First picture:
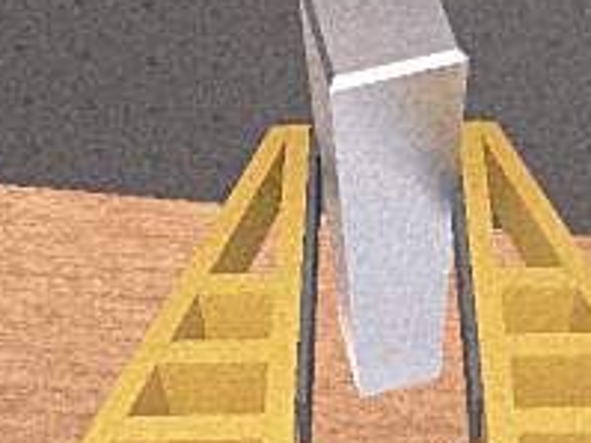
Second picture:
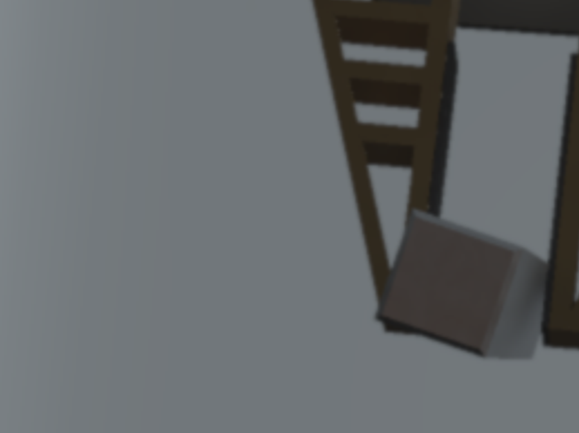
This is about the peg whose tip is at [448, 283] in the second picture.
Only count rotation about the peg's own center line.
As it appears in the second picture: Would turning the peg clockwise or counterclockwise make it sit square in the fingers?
Counterclockwise
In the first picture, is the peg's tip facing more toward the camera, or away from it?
Away
